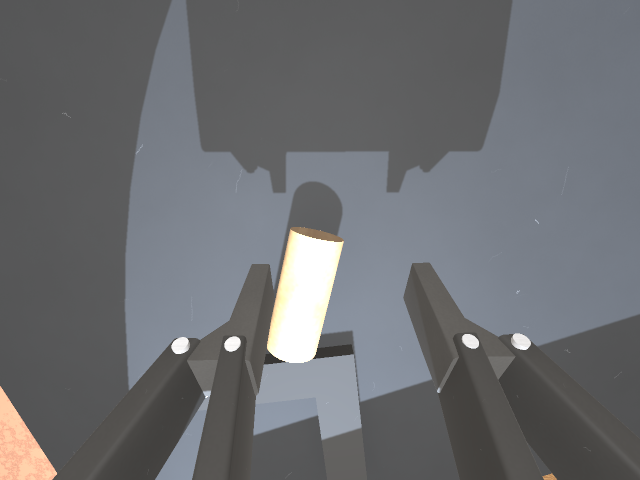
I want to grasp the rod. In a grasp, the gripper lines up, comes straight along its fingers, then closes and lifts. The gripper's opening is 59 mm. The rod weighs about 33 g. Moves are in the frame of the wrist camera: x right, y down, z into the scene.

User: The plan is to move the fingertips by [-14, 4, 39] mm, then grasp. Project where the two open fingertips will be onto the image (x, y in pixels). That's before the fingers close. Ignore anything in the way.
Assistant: [259, 279] and [361, 278]

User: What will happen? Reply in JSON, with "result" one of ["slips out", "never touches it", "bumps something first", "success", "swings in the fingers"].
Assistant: {"result": "success"}
